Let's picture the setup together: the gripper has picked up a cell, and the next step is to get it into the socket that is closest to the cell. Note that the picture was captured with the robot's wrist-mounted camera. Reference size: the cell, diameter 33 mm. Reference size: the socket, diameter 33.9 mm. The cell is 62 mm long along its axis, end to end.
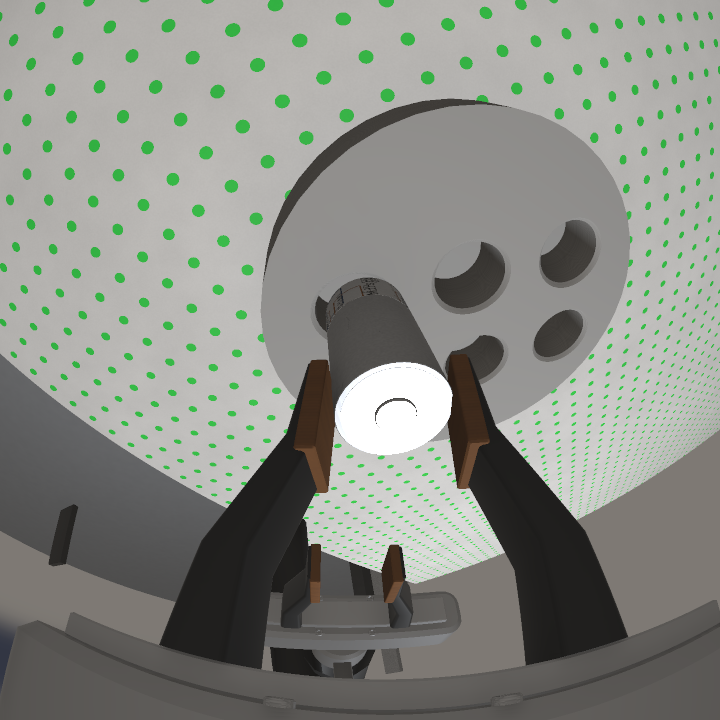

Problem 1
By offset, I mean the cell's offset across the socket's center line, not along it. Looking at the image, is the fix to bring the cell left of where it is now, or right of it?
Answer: The fix is to bring it left.
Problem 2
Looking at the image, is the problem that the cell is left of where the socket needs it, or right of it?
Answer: It's right of it.
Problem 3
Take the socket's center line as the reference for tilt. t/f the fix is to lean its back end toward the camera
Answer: false
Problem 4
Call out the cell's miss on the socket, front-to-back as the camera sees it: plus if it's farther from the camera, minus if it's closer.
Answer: -1.1 mm
